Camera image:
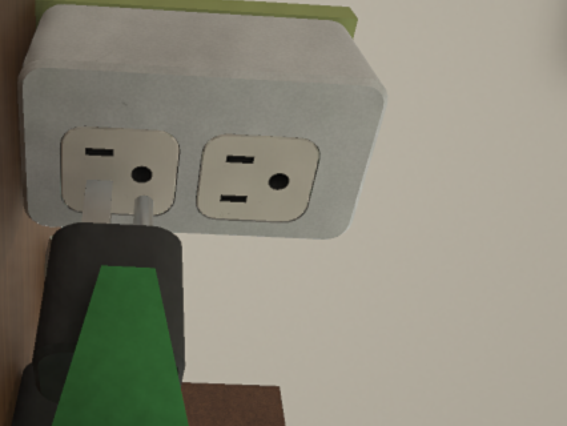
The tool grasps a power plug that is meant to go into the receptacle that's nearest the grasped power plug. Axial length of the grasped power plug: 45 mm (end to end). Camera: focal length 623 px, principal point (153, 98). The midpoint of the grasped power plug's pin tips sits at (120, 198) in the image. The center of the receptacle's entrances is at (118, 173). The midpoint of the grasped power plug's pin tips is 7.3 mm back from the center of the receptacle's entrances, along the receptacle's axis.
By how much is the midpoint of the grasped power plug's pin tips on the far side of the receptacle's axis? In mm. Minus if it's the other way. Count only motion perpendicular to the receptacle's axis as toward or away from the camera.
2.3

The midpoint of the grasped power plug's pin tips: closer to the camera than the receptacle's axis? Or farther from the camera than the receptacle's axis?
farther

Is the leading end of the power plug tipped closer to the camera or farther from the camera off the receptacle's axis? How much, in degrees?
11° closer

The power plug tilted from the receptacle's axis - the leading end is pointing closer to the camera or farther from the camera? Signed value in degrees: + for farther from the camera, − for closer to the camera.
-11

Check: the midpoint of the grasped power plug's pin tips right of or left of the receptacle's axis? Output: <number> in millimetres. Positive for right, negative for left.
0.8
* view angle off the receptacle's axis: 37°
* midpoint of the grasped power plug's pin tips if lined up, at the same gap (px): (117, 191)
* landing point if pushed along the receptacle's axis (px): (121, 180)
